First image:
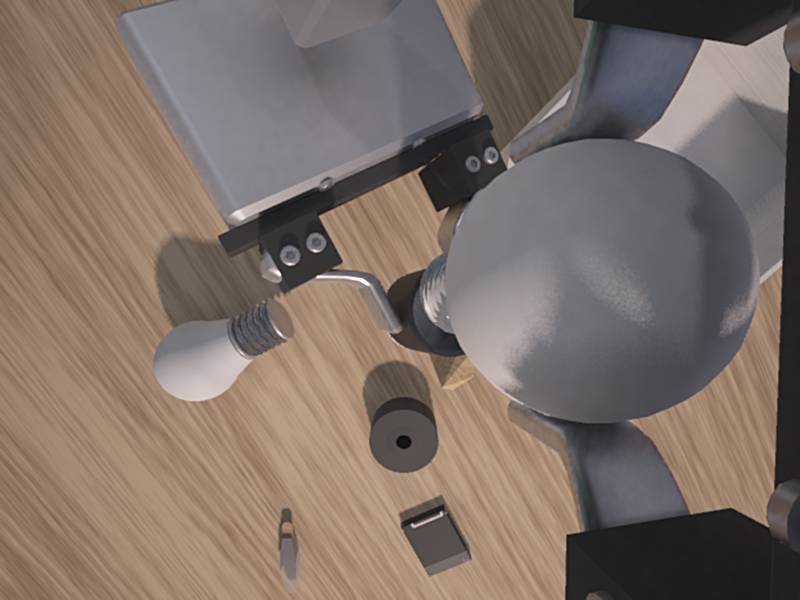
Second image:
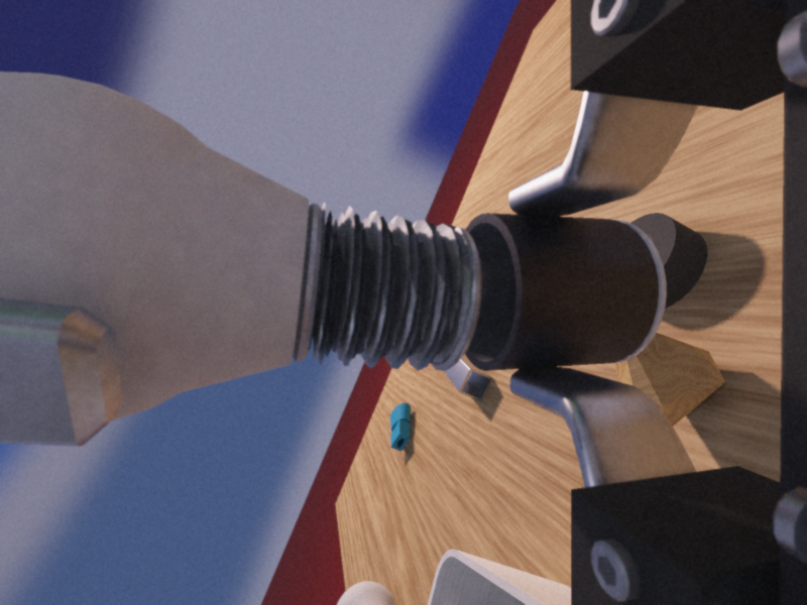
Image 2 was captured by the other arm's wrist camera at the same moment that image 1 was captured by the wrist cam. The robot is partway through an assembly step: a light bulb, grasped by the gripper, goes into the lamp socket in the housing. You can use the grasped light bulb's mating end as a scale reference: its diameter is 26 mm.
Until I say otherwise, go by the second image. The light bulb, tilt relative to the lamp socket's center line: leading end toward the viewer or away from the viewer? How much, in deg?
1° away
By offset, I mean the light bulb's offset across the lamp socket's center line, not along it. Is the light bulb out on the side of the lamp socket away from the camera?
No
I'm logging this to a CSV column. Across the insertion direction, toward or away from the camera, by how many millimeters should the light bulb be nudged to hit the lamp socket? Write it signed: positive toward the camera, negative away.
-5.6
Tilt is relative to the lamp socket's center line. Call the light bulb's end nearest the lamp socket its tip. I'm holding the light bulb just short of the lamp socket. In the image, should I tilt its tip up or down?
Up
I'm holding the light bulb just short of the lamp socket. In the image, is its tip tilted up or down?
Down
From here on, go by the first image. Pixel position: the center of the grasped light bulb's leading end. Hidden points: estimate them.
(459, 291)
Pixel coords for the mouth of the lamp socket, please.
(451, 309)
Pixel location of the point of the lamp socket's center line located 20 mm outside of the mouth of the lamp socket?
(485, 308)
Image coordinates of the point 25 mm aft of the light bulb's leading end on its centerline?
(497, 288)
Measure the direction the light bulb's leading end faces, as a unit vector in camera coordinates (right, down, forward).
[-0.23, 0.01, 0.97]
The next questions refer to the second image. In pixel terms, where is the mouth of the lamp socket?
(480, 292)
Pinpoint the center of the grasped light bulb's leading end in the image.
(450, 298)
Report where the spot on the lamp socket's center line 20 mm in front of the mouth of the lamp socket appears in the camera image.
(379, 293)
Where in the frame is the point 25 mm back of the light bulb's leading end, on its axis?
(305, 282)
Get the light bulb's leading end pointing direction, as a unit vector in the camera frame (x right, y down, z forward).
[0.96, 0.10, 0.28]
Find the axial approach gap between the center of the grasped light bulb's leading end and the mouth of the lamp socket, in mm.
8.3
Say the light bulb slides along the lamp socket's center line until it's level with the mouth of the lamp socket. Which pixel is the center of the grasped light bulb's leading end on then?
(493, 298)
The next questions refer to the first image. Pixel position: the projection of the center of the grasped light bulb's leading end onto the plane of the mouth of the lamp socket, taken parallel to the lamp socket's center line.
(446, 293)
